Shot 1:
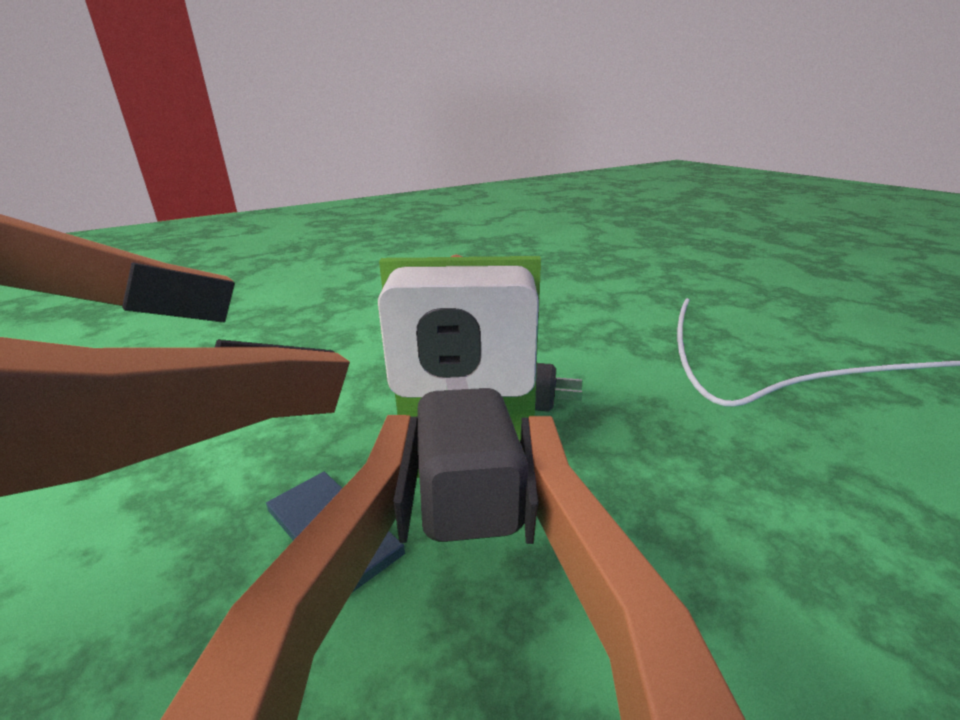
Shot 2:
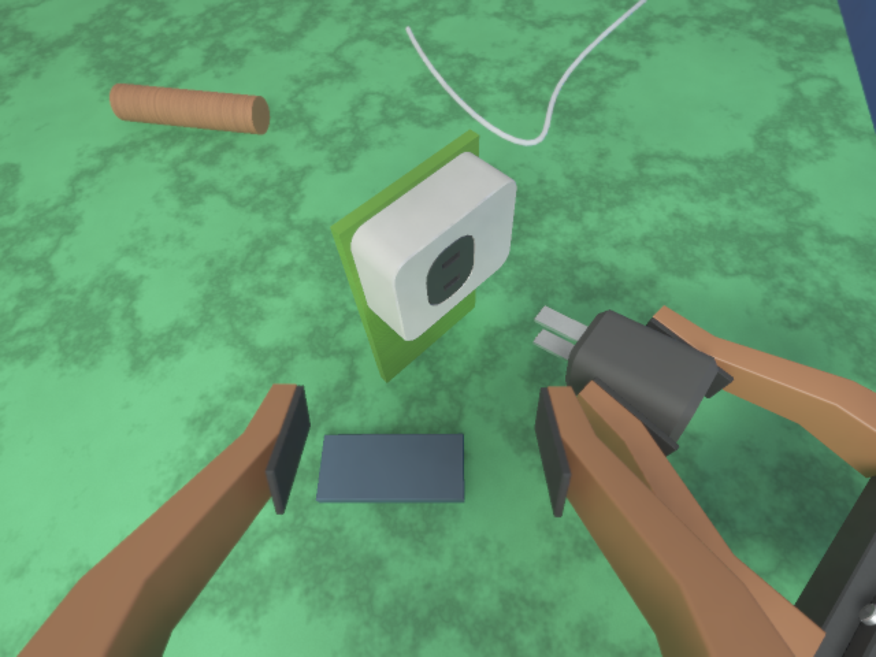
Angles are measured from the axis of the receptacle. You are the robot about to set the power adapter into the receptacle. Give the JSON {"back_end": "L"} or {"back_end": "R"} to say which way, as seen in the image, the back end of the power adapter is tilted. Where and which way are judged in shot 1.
{"back_end": "R"}
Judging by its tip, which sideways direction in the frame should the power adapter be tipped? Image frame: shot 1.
Right
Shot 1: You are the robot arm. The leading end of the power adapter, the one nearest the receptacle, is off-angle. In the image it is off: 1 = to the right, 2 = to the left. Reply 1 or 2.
2
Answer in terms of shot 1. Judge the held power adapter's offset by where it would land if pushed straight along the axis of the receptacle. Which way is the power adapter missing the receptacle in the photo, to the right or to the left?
It's missing it to the right.
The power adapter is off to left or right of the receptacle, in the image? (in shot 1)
Right
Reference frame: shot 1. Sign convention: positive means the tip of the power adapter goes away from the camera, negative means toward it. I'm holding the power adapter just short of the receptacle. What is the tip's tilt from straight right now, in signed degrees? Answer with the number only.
8
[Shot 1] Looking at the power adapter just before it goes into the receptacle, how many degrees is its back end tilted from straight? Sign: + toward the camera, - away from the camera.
+8°
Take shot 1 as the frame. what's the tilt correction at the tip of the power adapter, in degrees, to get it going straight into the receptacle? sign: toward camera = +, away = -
+8°
